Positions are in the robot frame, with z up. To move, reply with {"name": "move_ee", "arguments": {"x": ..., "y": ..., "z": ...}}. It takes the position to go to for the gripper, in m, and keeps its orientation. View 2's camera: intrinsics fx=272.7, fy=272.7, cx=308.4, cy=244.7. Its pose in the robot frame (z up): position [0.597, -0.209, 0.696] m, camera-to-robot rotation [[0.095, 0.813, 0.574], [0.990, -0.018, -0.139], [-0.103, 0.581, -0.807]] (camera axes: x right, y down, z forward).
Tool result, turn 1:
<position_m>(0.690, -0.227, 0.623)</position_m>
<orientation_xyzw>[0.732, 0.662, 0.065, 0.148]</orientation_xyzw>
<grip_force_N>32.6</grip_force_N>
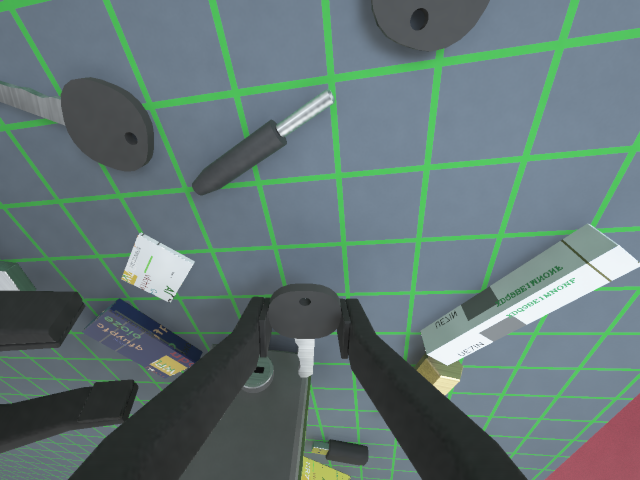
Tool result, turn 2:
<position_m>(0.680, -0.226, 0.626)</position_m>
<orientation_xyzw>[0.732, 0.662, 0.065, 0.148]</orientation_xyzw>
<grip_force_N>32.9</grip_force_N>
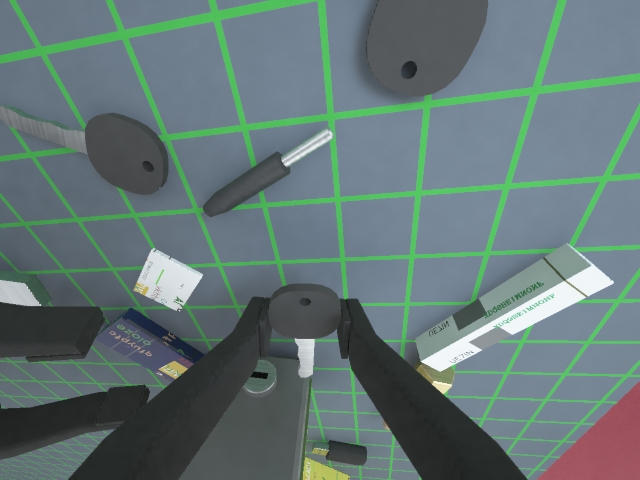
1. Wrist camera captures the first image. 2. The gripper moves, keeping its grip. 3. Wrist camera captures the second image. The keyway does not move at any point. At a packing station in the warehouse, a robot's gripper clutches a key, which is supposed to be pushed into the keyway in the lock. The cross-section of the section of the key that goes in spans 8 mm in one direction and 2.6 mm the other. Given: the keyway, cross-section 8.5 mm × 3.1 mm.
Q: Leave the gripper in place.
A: {"name": "move_ee", "arguments": {"x": 0.680, "y": -0.226, "z": 0.626}}
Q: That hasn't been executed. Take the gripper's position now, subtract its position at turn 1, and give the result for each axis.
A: (-0.010, 0.001, 0.003)
